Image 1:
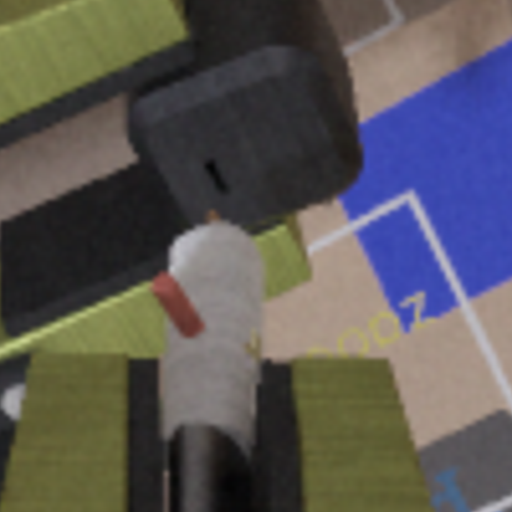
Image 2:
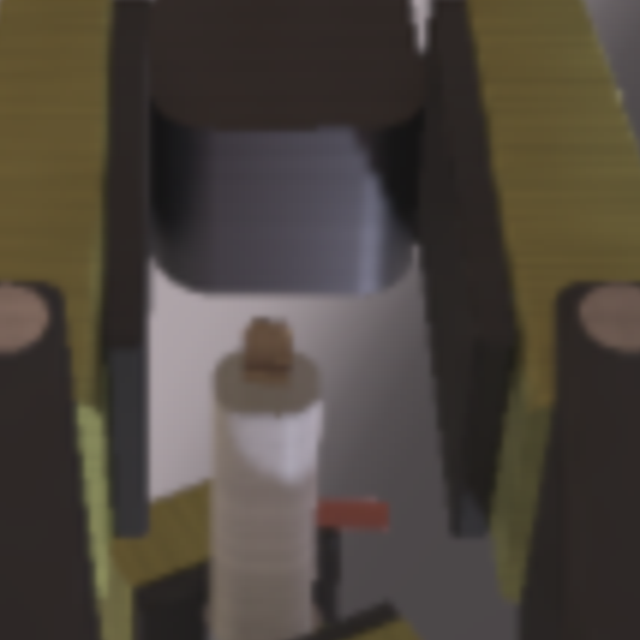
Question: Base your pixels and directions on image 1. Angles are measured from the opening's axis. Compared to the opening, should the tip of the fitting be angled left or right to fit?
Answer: Left.
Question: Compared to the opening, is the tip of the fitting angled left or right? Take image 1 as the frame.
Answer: Right.
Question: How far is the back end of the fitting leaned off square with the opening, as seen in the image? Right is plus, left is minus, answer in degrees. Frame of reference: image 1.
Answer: -3°
